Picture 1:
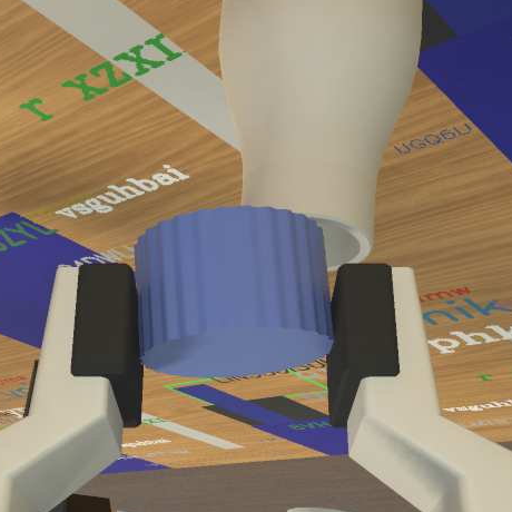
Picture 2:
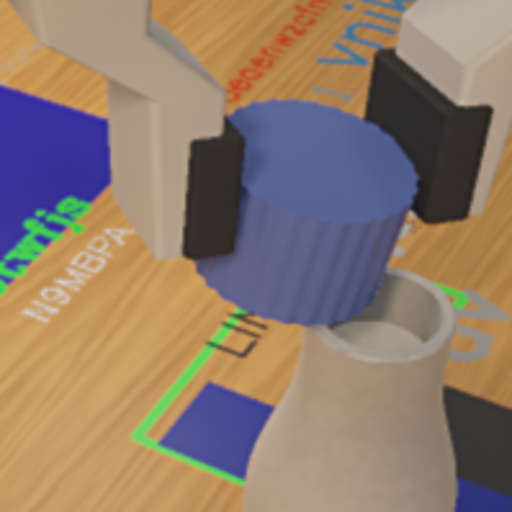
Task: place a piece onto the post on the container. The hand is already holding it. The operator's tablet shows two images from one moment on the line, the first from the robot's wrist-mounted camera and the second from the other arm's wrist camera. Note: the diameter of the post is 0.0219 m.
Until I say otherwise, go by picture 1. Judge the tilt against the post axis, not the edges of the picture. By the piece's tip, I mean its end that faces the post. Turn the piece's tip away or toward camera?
away

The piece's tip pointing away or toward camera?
toward

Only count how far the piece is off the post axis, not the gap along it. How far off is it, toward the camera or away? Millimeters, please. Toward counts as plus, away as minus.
+9.4 mm

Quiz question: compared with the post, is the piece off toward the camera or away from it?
Toward it

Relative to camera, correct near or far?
Far

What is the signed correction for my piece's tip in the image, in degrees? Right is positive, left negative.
9°

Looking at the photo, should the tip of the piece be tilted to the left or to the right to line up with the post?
To the right.

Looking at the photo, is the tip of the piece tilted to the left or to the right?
To the left.

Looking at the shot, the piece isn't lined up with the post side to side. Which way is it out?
Left

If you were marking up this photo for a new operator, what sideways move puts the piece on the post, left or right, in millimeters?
Right, 11.8 mm

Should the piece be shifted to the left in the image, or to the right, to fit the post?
It should be shifted to the right.
